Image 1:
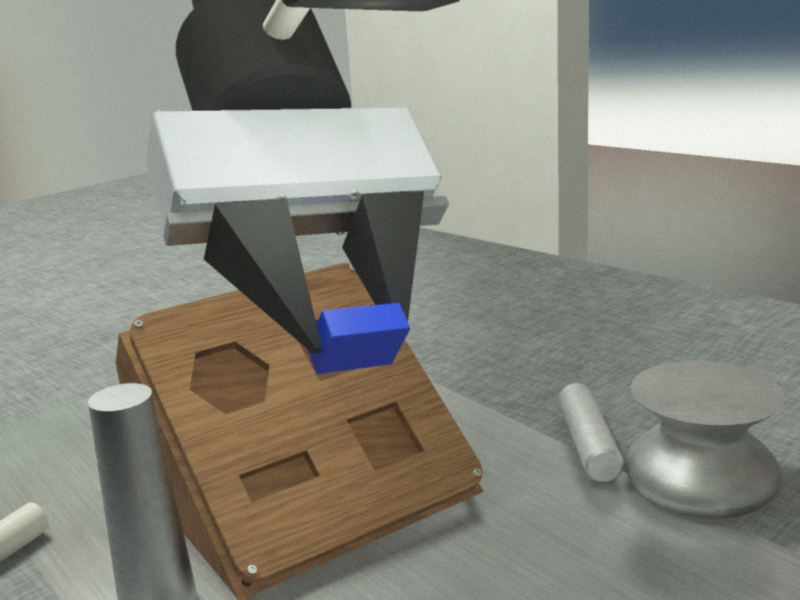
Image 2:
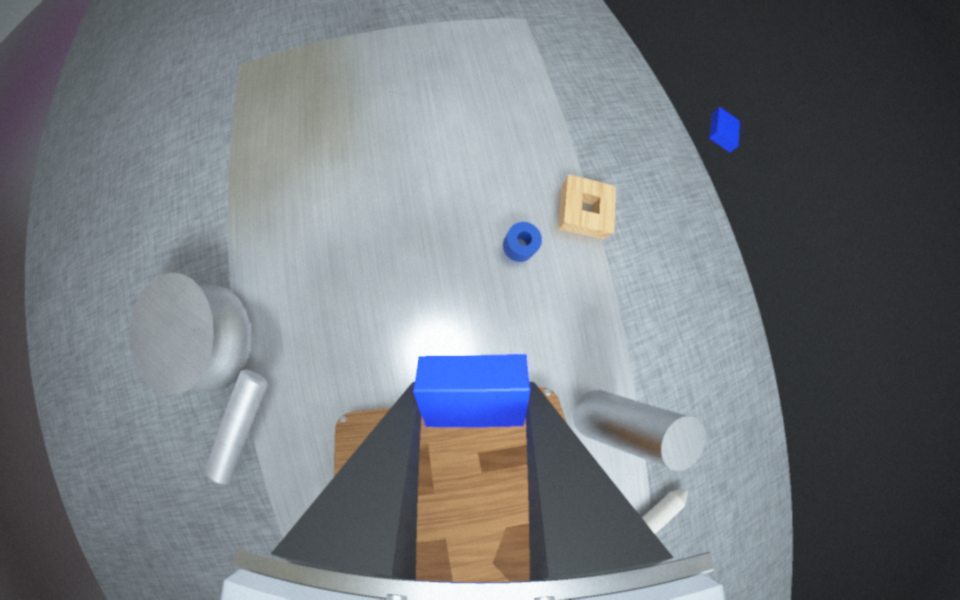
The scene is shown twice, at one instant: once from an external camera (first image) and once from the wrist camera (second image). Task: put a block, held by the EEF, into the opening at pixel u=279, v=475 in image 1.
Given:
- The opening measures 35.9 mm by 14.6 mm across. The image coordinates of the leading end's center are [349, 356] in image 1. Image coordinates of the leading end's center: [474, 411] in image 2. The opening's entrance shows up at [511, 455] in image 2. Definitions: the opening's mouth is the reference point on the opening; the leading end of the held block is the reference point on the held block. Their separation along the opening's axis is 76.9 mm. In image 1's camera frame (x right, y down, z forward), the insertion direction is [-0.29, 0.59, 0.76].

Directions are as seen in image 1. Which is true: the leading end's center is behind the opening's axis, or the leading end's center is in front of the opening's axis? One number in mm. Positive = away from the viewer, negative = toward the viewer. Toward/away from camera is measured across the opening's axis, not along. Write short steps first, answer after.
Image 1: leading end at [349, 356], opening at [279, 475]
Image 2: leading end at [474, 411], opening at [511, 455]
Let g be the gap along the axis, d the offset away from image 1's camera, and s the offset to the right in image 1
s ≈ 6.5 mm
In image 1 it looks 56.2 mm out along the axis: 0.47 g + 0.88 d - 0.01 s = 56.2
In image 2 it looks 13.5 mm out along the axis: 0.39 g - 0.83 d + 0.41 s = 13.5
Solving: g = 76.7 mm, d = 23.0 mm
Final answer: +23.0
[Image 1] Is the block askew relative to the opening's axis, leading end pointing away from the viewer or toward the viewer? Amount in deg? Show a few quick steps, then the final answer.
If it were straight, the block would be seen about 36° from end-on
It's seen about 39° from end-on
Its back end leans 39 - 36 = 3° away from the viewer, so its leading end points toward the viewer
Final answer: toward, 3°
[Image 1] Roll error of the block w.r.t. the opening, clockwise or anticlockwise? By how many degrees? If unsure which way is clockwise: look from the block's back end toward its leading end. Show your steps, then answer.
Across its leading end, its midline runs from [312, 361] to [385, 352]
Matched to the opening, that would run from [314, 367] to [382, 346]
So it's rolled about 10° clockwise
Final answer: clockwise, 10°
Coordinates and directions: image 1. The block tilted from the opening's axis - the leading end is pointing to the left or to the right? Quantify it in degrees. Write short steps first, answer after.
Leading end at [349, 356]
20 mm back along its center line: [362, 328]
If it were straight, that would be at [361, 330]
The difference has a component of 0.0 px to the right
At about 2.46 px/mm, that's 0.0 / 2.46 = 0.0 mm
Its back end leans asin(0.0 / 20) = 0° that way
Final answer: 0°
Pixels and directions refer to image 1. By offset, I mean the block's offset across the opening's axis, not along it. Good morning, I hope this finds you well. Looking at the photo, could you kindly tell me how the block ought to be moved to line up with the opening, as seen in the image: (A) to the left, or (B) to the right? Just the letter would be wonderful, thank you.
A
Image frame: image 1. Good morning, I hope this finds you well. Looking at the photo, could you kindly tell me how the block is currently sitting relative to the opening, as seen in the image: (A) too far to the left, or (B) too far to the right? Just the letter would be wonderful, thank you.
B
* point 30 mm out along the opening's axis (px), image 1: [292, 445]
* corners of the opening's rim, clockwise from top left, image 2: [477, 449], [539, 438], [546, 460], [481, 473]
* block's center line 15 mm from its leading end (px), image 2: [473, 390]
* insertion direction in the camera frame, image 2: [0.00, 0.71, 0.70]
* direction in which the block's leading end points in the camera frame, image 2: [0.03, 0.69, 0.72]
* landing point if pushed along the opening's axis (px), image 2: [476, 479]
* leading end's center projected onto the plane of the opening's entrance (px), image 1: [309, 442]
